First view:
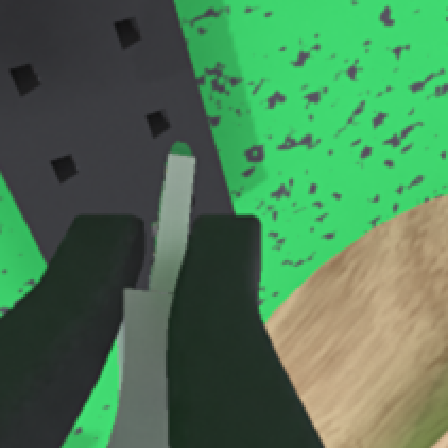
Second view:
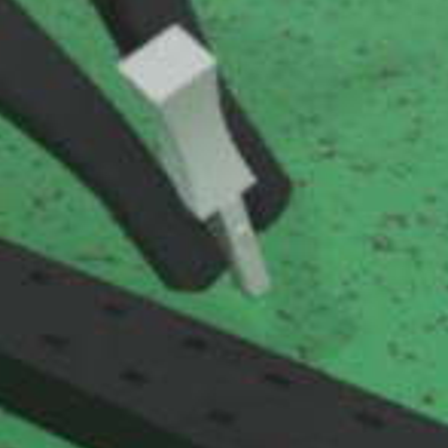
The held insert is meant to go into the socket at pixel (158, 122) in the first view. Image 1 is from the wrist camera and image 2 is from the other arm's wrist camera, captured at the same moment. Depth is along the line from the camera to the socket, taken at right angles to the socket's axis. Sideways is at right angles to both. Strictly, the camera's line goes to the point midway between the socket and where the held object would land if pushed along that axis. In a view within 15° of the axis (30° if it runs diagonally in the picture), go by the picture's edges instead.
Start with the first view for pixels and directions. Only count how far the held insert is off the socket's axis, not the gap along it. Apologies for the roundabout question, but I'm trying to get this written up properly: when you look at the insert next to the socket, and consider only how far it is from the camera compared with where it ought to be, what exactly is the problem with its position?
It's too close to the camera
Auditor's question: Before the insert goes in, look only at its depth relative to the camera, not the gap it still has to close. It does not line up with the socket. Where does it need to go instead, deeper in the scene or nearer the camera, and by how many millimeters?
Deeper in the scene, 5.3 mm
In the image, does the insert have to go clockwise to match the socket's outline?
No.
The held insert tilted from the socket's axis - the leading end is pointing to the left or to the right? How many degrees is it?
29° right
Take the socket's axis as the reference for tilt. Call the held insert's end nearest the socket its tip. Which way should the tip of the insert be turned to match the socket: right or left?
Left
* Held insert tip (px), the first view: (181, 147)
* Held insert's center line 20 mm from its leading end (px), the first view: (164, 285)
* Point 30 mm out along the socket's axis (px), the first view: (262, 273)
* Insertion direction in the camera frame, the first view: [-0.49, -0.55, 0.67]
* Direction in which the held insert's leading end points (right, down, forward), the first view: [0.00, -0.71, 0.71]
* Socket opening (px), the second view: (278, 380)
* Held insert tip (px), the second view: (251, 297)
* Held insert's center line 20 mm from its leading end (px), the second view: (217, 203)
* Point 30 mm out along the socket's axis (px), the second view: (296, 181)
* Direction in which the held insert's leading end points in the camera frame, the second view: [0.29, 0.50, 0.82]
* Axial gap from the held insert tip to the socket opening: 0.0115 m
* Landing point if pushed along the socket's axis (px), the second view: (246, 369)
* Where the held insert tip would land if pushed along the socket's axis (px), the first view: (144, 95)
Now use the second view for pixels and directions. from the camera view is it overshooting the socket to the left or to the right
to the left
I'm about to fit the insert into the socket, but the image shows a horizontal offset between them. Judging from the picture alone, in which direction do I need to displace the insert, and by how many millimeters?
Right, 4.7 mm.
